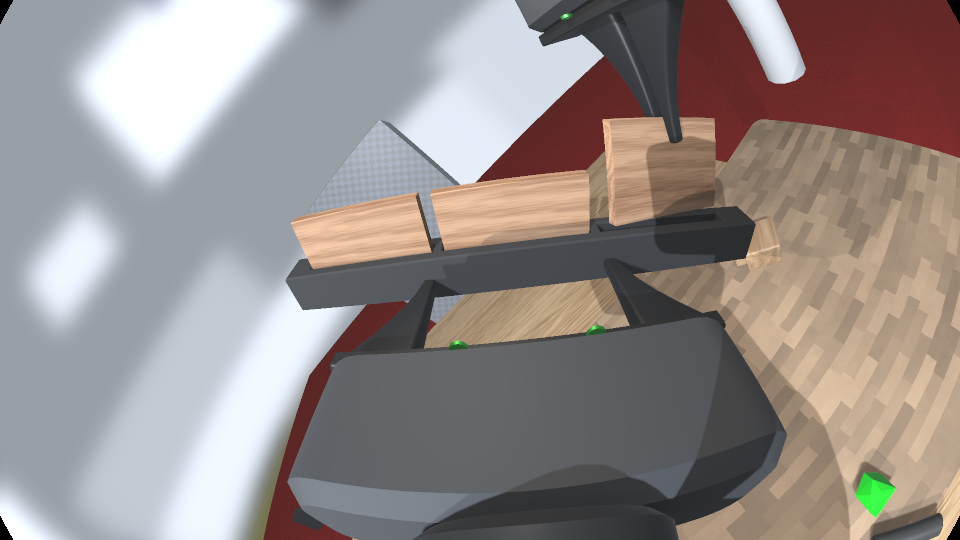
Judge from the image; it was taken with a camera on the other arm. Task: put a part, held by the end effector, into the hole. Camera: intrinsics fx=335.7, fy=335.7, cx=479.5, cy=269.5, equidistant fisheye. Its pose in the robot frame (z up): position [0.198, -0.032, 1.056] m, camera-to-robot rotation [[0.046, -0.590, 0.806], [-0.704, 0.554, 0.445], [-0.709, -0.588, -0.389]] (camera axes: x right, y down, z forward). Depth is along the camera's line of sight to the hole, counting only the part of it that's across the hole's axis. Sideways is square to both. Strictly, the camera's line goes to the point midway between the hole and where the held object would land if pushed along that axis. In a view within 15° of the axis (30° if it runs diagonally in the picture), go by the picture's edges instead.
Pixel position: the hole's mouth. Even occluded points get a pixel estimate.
(664, 220)

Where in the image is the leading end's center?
(667, 213)

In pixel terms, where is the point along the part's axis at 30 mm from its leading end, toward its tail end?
(666, 141)

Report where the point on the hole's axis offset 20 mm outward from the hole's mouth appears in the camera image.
(669, 175)

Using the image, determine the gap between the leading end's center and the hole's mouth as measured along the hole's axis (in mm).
2.2 mm

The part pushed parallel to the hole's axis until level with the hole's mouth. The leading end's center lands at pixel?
(666, 217)

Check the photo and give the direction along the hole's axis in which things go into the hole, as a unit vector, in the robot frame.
[0.02, 0.59, -0.81]

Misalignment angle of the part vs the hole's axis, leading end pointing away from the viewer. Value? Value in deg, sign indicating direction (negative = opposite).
-11

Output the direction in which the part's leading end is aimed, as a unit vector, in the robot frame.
[-0.19, 0.57, -0.80]

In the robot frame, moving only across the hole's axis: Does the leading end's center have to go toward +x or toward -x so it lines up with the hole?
-x

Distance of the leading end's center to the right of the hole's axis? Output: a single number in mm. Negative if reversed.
0.8

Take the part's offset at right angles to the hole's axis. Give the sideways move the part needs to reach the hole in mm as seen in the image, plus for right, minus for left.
-0.8 mm

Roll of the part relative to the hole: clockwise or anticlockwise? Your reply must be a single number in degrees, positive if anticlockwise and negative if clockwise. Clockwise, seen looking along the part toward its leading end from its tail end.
15

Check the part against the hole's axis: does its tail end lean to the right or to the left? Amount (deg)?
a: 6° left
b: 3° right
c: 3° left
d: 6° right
a

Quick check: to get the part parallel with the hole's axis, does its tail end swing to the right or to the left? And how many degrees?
right, 6°
